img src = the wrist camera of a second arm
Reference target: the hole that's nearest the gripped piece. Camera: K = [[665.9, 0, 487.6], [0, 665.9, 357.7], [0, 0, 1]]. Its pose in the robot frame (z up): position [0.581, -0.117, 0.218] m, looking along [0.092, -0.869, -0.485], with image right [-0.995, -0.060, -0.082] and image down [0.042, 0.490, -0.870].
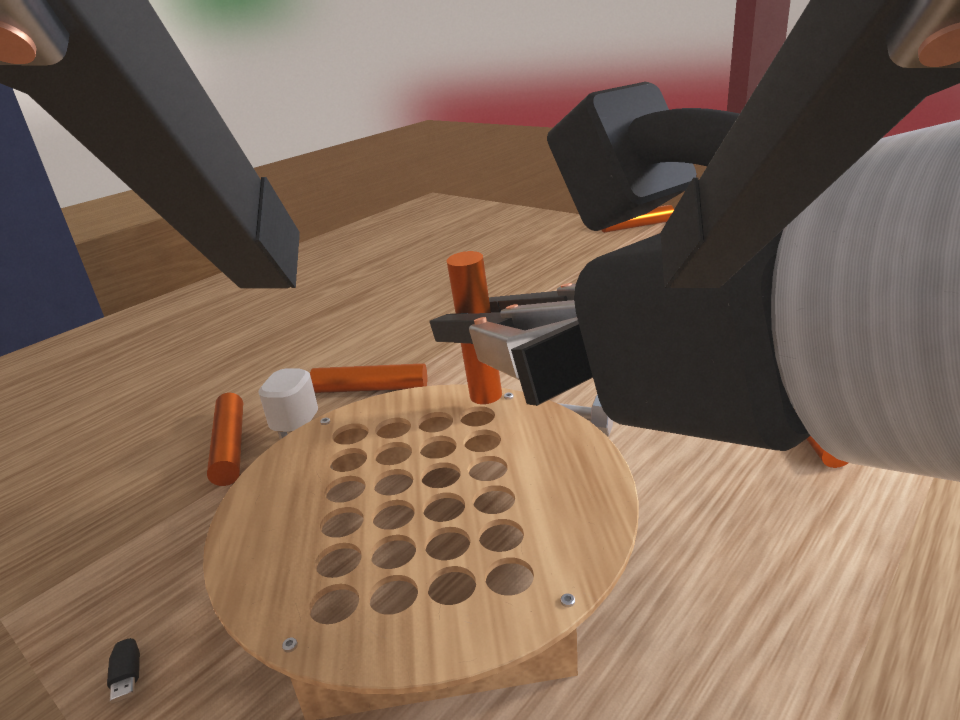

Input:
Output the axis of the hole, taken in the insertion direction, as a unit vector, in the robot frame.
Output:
[0.00, 0.00, -1.00]
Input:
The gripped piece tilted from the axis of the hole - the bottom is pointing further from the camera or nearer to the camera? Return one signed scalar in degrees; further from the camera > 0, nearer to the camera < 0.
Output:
+2
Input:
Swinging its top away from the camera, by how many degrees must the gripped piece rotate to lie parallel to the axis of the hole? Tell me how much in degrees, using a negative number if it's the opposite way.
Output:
+2
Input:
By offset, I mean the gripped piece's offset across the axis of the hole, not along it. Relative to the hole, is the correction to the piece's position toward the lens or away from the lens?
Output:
Toward the lens
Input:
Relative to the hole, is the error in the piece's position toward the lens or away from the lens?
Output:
Away from the lens
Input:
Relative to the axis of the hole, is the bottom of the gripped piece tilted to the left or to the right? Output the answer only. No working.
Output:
Right
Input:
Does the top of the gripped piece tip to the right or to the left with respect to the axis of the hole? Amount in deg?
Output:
Left, 3°
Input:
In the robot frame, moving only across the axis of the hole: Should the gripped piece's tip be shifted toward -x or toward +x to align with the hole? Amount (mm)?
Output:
+x, 4.9 mm
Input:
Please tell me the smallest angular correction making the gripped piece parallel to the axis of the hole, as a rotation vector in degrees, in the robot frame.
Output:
[2, -2, 0]
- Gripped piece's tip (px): (486, 394)
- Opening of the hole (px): (477, 416)
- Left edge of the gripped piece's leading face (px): (469, 397)
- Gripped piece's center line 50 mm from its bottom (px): (471, 303)
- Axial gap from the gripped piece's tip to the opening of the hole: 9.3 mm
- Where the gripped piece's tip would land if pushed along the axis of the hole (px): (487, 410)
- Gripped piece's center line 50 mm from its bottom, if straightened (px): (476, 301)
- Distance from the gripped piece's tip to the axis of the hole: 6.6 mm
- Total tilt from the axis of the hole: 3°
